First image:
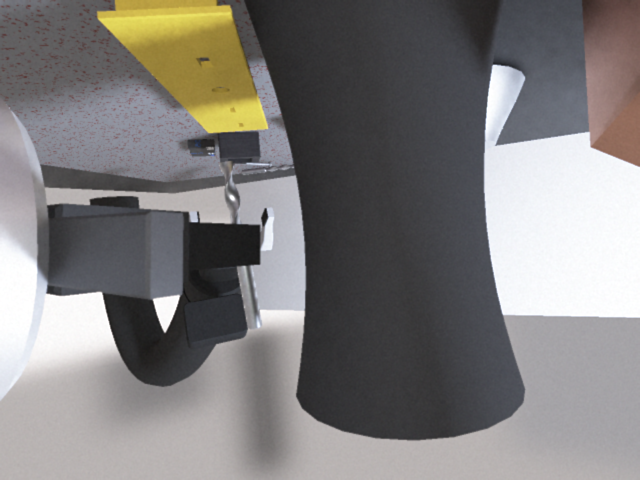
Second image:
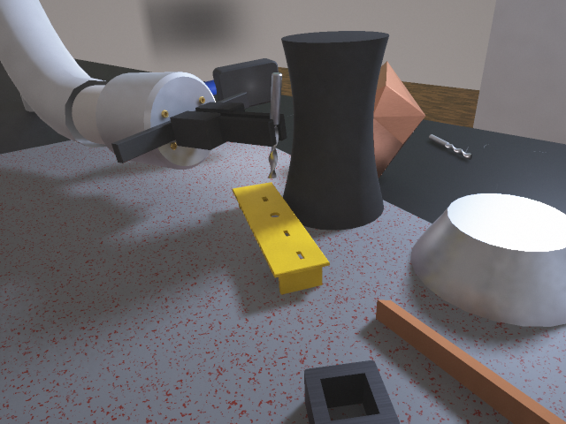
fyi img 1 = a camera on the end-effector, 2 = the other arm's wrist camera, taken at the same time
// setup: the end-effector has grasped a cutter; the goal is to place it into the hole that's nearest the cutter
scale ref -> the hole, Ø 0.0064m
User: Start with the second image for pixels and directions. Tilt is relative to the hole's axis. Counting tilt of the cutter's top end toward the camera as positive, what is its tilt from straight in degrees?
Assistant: 4°
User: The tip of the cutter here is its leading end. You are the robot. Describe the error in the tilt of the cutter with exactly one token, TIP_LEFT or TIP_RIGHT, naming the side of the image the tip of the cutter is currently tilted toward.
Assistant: TIP_LEFT
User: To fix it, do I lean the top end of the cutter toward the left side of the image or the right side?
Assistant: Left side
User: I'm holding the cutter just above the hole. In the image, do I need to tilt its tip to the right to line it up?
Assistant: Yes
